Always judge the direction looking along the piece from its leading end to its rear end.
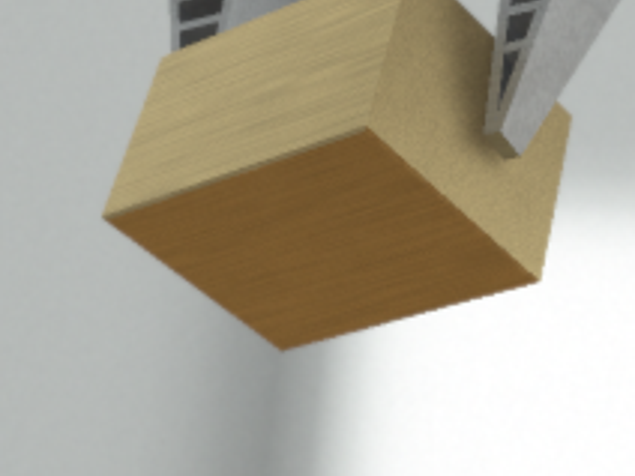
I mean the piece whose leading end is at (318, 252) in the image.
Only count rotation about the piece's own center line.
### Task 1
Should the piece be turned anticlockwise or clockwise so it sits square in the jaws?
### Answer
Clockwise
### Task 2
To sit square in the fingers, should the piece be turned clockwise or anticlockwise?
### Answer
Clockwise
